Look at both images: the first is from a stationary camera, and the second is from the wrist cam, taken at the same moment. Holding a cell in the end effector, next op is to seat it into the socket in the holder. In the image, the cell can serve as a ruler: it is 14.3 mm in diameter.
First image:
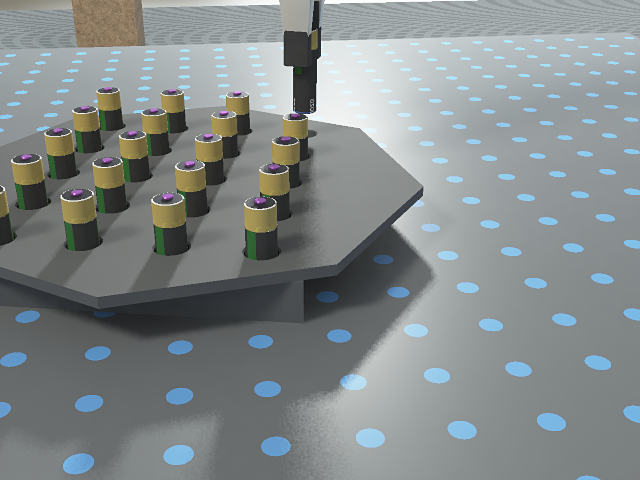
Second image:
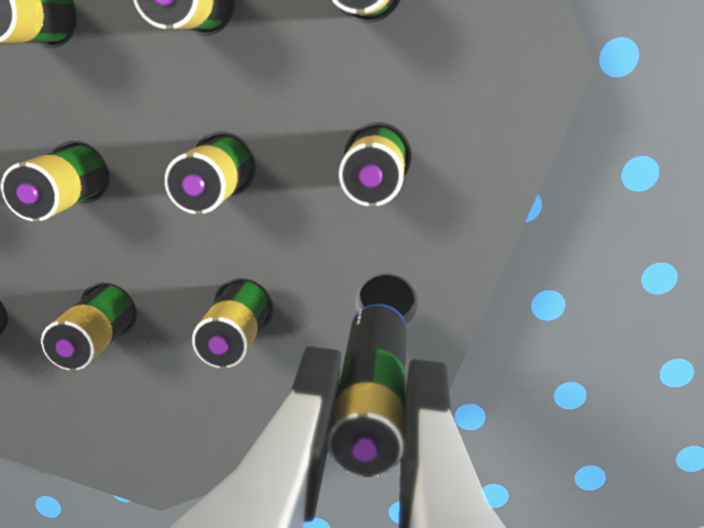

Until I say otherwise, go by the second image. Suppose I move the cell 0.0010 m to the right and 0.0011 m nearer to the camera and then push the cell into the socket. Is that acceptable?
Yes. It's already straight, so go ahead.
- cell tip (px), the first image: [304, 111]
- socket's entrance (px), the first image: [303, 133]
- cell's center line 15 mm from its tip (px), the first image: [304, 87]
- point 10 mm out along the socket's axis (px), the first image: [303, 118]
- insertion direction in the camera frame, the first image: [0.00, 0.90, 0.44]
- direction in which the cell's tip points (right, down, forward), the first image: [-0.01, 0.90, 0.43]
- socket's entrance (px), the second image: [386, 302]
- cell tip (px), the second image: [378, 328]
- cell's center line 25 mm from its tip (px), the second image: [373, 378]
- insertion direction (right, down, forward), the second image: [0.10, -0.34, 0.94]
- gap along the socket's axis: 0.0149 m
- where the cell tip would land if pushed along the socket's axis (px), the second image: [382, 305]
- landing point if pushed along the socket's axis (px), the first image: [304, 134]
